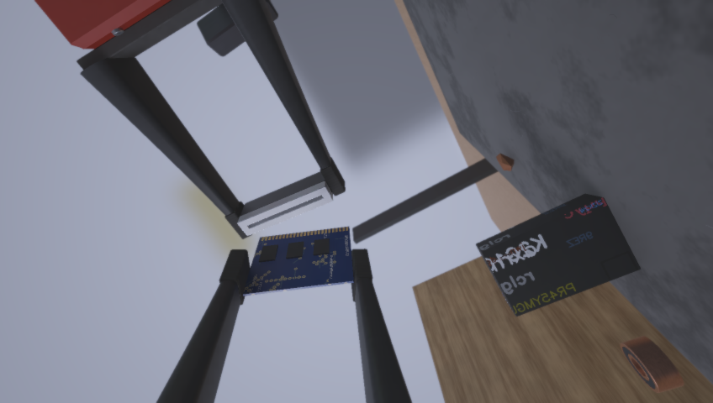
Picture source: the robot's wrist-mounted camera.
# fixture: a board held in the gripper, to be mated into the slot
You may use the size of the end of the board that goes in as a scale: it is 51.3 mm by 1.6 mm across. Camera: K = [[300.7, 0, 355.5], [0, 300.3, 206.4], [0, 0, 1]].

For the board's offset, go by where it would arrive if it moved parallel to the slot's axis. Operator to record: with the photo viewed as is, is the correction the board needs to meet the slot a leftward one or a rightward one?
Leftward
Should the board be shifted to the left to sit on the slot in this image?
Yes
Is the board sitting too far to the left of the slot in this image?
No
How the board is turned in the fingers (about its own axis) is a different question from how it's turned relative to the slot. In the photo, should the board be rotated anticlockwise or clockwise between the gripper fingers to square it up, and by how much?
It should be rotated 10° clockwise between the fingers.
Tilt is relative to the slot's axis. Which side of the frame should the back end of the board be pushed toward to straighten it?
Right
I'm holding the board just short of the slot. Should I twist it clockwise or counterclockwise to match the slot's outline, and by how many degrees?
Counterclockwise, 17 degrees.
